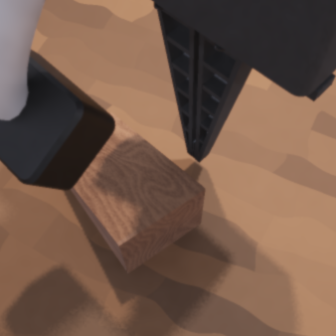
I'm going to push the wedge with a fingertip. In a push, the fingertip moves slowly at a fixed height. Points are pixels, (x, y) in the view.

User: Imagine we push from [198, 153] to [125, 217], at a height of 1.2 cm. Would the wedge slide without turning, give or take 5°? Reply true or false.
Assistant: false
